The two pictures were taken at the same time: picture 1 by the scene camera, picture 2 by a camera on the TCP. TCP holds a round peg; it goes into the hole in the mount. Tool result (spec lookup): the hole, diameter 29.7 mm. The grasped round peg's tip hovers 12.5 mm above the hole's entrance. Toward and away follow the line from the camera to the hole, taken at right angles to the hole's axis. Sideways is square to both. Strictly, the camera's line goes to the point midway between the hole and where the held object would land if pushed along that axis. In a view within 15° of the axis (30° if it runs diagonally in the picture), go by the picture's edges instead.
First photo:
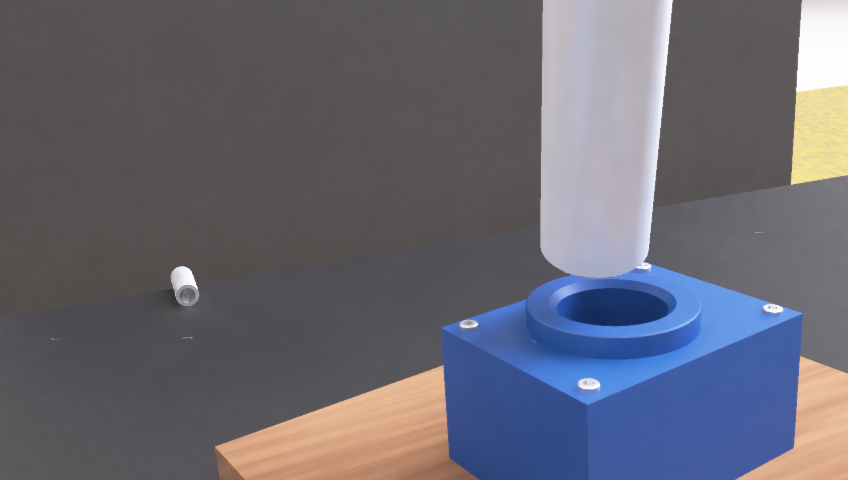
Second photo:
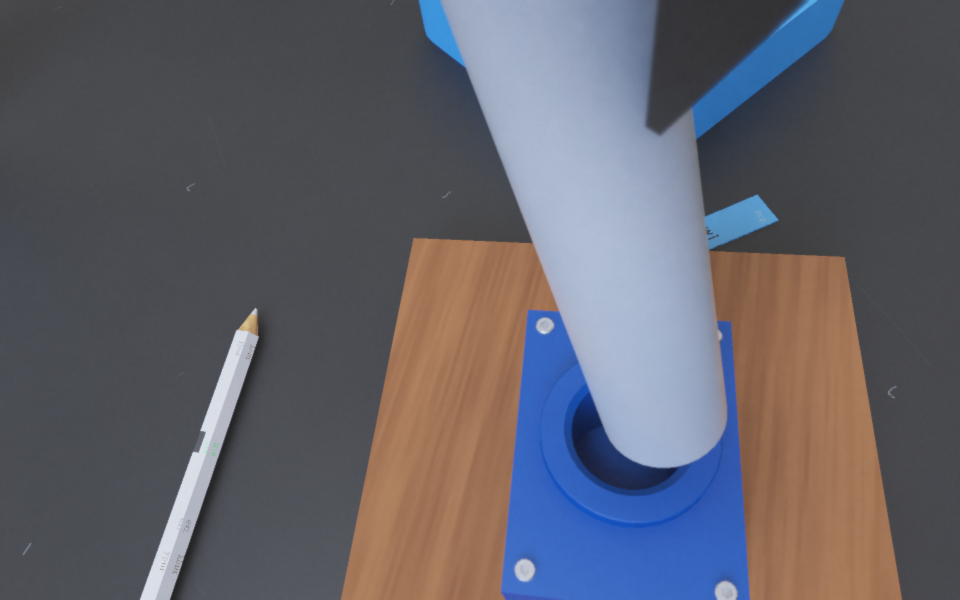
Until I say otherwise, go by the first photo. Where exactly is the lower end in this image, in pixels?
(593, 250)
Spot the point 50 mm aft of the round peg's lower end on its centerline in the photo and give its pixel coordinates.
(602, 82)
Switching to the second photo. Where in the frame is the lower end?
(664, 416)
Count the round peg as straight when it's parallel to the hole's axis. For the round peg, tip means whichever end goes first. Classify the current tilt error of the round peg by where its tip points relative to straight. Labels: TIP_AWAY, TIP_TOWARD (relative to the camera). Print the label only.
TIP_TOWARD
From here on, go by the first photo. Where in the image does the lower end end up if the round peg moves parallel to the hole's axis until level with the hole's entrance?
(594, 294)
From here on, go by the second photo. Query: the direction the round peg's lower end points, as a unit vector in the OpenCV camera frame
[0.32, 0.63, 0.71]
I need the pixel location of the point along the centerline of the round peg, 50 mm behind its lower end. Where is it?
(630, 280)
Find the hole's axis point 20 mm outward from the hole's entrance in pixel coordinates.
(637, 402)
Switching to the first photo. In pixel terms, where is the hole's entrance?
(611, 301)
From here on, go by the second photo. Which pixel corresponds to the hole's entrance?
(629, 430)
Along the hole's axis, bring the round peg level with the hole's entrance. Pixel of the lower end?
(657, 432)
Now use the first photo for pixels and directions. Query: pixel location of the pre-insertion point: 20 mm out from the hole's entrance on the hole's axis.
(611, 230)
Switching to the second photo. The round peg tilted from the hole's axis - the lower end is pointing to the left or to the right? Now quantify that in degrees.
right, 17 degrees
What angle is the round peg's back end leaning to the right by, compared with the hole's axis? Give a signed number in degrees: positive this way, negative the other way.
-17
